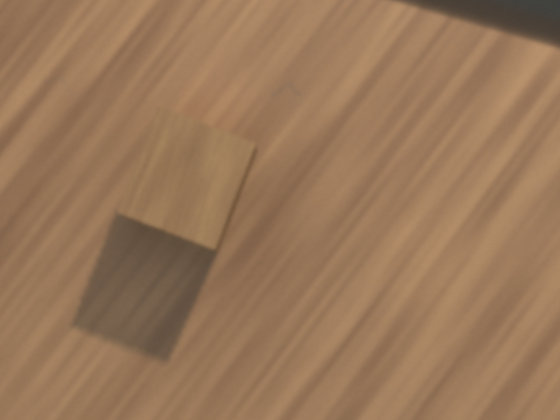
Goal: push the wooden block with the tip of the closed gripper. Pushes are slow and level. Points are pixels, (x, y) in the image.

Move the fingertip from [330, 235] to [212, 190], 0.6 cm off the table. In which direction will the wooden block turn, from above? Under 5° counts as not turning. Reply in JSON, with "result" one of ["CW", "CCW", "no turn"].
{"result": "no turn"}
